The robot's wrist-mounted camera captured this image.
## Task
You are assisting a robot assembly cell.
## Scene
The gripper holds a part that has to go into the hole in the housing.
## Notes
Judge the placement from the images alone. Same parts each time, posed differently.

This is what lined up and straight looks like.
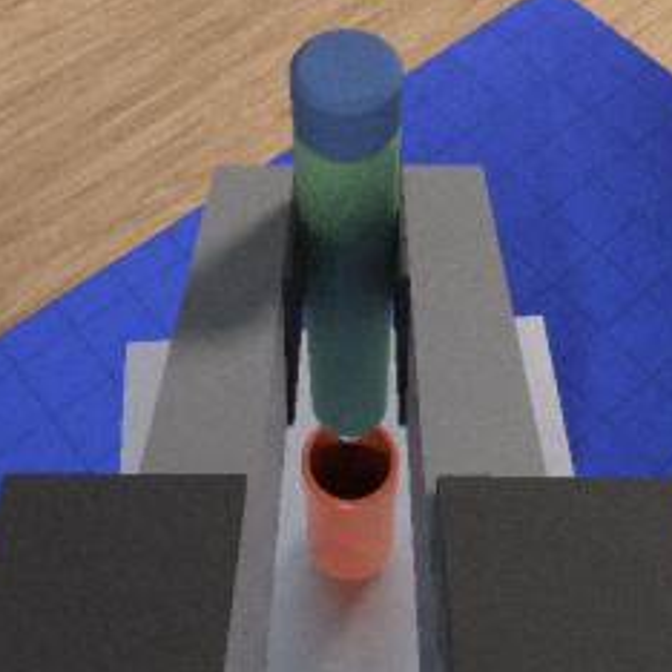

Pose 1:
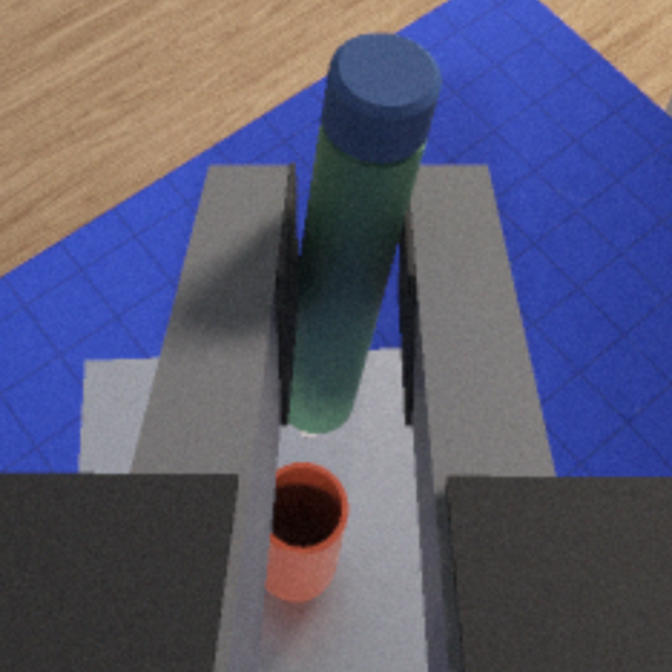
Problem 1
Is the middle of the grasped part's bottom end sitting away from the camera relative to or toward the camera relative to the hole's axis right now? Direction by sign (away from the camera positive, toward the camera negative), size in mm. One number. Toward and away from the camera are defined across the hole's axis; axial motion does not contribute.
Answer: 4.4

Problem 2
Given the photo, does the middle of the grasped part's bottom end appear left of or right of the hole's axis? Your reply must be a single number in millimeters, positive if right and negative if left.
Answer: -0.5
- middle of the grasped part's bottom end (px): [307, 436]
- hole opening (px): [302, 507]
